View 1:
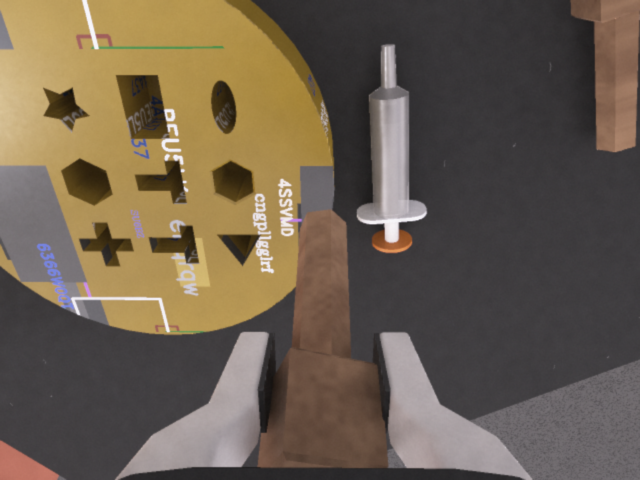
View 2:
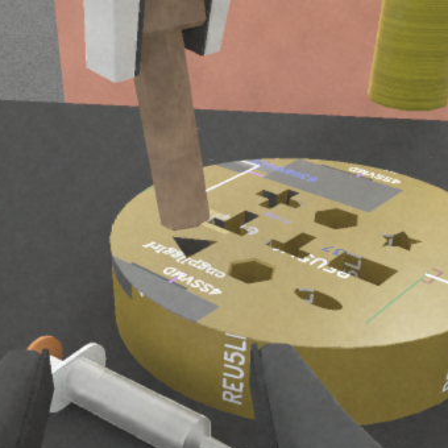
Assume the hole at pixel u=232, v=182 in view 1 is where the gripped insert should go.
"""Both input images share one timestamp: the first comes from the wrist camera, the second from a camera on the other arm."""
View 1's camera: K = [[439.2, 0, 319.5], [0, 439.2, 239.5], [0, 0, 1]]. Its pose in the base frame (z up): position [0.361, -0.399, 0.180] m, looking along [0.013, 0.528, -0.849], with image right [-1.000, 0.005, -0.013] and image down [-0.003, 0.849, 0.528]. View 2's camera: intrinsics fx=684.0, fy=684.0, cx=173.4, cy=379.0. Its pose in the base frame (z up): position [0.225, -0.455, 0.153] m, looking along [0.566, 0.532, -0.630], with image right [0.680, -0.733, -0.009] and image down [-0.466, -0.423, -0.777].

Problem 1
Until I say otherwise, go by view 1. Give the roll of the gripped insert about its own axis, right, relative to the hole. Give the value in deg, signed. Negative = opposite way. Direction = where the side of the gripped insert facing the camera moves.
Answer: 20
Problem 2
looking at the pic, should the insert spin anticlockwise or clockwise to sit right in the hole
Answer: anticlockwise
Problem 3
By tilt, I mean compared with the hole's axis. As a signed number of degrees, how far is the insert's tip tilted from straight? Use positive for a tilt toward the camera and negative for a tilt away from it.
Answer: +13°
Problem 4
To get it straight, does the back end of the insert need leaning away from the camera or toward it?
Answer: Toward the camera
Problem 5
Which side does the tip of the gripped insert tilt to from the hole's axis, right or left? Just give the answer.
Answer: left
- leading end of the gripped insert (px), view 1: (322, 225)
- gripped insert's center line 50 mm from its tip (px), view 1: (320, 374)
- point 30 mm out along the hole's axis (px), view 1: (215, 223)
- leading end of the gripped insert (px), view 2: (185, 222)
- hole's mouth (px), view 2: (251, 270)
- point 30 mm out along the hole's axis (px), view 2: (257, 188)
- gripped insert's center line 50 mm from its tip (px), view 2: (153, 34)
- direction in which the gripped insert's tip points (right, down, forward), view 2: [0.17, 0.86, 0.49]
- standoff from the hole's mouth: 30.1 mm
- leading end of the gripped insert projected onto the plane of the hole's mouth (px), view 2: (185, 309)
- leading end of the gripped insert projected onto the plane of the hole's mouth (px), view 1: (323, 184)
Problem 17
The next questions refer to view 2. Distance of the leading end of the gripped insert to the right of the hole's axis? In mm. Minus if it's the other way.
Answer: -21.3
